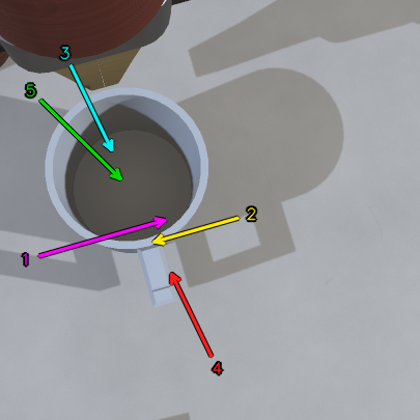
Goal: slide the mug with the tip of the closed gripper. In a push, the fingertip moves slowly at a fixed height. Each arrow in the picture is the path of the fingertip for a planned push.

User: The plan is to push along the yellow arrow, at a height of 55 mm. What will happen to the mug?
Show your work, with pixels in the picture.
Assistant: The push goes from (237, 218) to (154, 241).
In the picture, it goes mostly left.
The center of mass is at (133, 191). Projected to the push's height, it's at (132, 187).
The push's line passes below the center of mass.
Pushing left, below the center of mass, turns it clockwise.
Answer: It slides, and turns clockwise by about 30° (seen from above).
